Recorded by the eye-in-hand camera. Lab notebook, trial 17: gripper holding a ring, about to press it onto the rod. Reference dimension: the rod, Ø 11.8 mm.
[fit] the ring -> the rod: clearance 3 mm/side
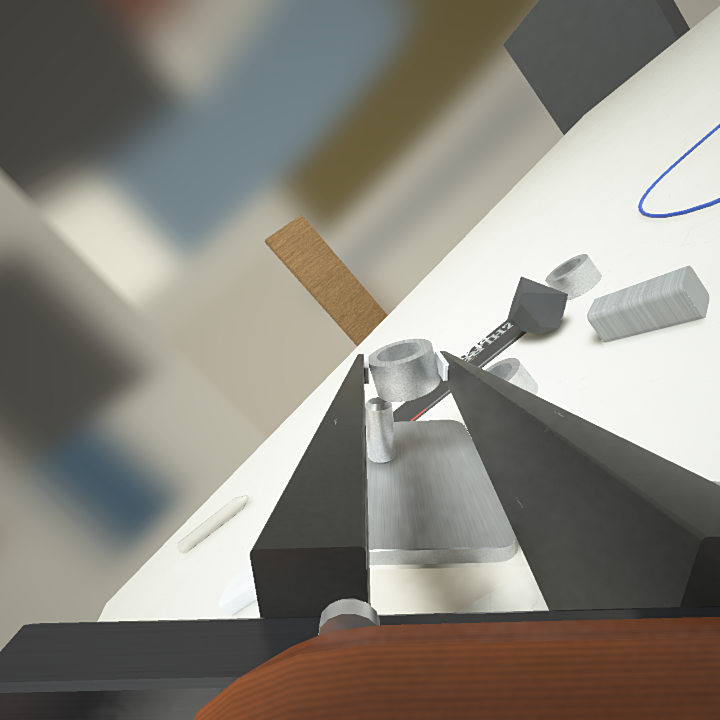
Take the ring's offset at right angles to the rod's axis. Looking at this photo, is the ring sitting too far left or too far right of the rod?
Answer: It's sitting too far right.
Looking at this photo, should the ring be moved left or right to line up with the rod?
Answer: It should be moved left.
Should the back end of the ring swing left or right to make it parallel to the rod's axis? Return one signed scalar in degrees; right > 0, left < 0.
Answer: 12
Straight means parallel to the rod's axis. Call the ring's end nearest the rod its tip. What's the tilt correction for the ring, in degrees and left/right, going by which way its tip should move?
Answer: 12° left
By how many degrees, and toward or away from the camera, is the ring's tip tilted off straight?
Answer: 6 degrees, away from the camera.
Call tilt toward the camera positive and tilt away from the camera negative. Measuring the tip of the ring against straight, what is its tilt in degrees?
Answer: -6°
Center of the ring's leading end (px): (408, 385)
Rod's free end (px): (377, 400)
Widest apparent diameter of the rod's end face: 19 px
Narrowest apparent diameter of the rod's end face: 7 px
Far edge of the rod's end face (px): (378, 397)
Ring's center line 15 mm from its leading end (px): (399, 352)
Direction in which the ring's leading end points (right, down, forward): [0.29, 0.90, 0.33]
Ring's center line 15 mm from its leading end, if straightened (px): (406, 350)
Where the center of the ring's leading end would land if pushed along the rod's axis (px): (409, 398)
